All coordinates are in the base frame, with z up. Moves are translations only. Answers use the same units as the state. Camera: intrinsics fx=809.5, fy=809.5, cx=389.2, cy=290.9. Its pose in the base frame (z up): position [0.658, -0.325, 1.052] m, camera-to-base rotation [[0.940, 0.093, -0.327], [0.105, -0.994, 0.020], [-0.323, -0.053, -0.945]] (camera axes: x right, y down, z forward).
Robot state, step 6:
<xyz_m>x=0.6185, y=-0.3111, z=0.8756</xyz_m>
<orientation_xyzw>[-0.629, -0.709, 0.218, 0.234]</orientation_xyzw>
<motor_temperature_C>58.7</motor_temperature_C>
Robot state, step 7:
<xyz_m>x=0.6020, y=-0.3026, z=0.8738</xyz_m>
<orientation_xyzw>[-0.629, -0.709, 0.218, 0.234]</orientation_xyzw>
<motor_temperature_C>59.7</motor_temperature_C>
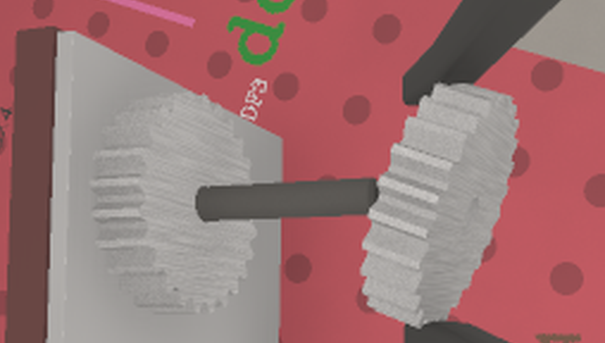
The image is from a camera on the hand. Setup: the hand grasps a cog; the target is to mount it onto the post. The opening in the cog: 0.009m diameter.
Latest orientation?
[-0.629, -0.709, 0.218, 0.234]
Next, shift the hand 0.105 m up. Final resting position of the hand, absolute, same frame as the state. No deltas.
x=0.6020, y=-0.3026, z=0.9788
